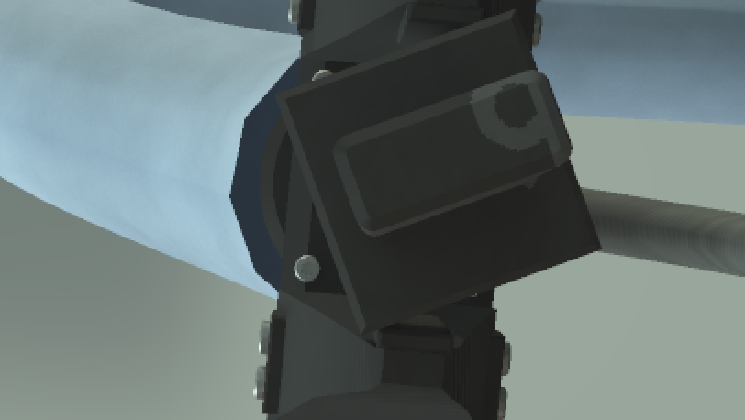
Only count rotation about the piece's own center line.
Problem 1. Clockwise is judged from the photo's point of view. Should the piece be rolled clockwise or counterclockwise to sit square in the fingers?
clockwise

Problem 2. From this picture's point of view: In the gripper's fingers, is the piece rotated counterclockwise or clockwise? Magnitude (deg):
counterclockwise, 25°
